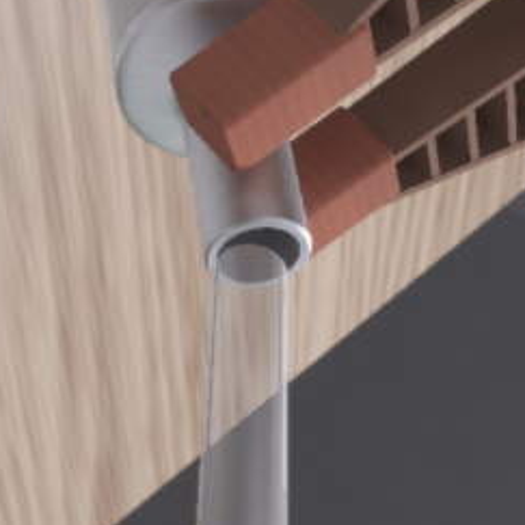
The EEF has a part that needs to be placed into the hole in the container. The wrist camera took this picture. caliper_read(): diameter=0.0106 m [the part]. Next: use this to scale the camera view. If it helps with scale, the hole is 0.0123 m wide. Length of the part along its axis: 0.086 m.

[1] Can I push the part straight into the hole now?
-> Not yet. Swing the part's rear end 8° right and 13° away from the camera, pivoting on its leading end. Move the part 1.8 mm right and 2.3 mm away from the camera. Then guide it straight in.
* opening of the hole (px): (258, 256)
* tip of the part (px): (248, 274)
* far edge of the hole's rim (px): (263, 281)
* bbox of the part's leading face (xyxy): [211, 244, 286, 302]
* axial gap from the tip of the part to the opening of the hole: 4.5 mm
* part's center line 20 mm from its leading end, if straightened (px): (271, 395)
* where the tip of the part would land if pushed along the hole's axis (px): (244, 248)
